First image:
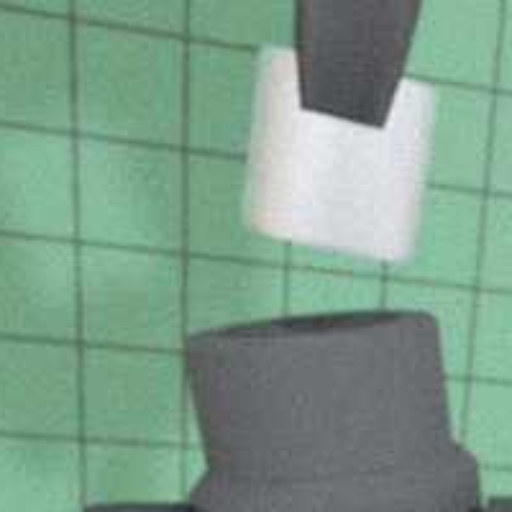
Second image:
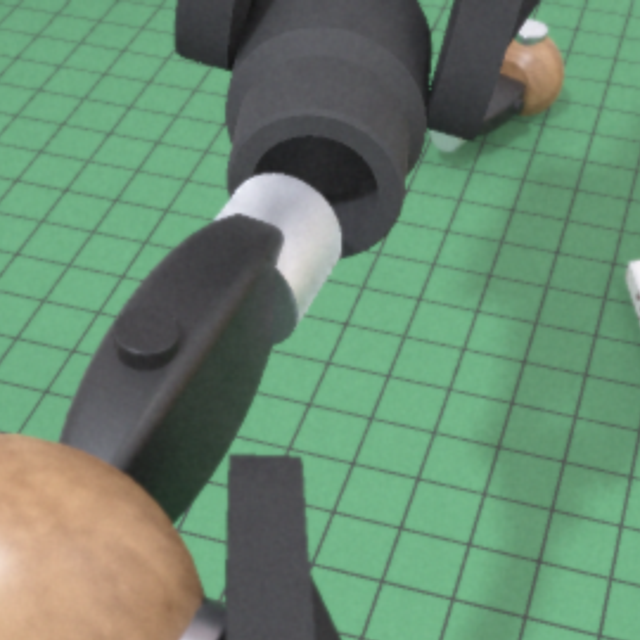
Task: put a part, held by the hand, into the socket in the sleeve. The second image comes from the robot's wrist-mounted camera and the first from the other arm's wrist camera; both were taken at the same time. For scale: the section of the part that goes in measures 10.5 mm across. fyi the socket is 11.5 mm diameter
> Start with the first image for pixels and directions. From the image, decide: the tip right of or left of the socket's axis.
Right
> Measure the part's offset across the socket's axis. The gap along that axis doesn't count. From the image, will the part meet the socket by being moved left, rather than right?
Yes
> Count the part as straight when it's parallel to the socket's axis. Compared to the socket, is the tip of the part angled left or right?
Left.
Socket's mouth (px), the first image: [311, 324]
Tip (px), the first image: [327, 242]
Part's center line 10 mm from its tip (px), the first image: [351, 73]
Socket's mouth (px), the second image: [314, 192]
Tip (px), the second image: [288, 225]
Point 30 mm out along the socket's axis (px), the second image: [274, 446]
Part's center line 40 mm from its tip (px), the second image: [56, 563]
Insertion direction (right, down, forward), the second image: [0.09, -0.83, 0.54]
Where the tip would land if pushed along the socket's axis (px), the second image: [294, 189]
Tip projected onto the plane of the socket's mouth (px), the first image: [340, 321]
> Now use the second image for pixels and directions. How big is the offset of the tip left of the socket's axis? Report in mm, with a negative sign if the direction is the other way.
1.8
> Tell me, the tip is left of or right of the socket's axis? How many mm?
Left, 1.8 mm
